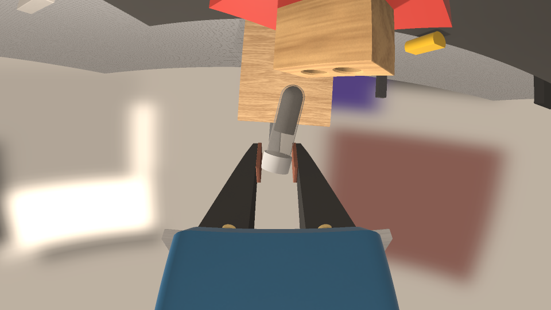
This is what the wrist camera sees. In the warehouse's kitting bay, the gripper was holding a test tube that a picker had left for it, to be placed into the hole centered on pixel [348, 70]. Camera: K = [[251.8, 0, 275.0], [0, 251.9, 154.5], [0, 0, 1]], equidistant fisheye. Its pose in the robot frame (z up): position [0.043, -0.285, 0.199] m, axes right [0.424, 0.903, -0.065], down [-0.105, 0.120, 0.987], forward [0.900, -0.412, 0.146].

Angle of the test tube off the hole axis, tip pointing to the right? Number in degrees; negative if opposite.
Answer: 10
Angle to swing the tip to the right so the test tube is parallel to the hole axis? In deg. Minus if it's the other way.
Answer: -10
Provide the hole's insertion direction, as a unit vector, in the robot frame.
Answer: [0.00, 0.00, -1.00]
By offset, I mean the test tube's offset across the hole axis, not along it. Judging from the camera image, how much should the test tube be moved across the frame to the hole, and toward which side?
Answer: 30.8 mm toward the right
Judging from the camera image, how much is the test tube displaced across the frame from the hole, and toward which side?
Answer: 30.8 mm toward the left
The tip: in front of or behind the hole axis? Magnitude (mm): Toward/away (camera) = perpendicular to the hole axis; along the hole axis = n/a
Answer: Unclear from this view: probably between 9.0 mm in front and 3.0 mm behind. A closer look or another angle would help.
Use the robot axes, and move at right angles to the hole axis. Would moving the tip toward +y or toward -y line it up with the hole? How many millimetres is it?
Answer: +y, 28.2 mm
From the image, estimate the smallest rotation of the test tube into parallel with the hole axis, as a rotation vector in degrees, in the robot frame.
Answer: [-10, 3, 0]
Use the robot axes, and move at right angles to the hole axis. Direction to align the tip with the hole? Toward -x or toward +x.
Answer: +x
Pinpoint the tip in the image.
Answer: (295, 85)
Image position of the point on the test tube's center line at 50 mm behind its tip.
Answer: (275, 166)
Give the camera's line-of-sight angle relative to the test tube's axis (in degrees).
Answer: 83°
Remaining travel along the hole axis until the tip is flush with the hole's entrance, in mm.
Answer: 12.1 mm
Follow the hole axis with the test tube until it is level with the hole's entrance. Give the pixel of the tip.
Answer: (296, 65)
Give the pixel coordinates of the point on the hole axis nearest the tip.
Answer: (347, 90)
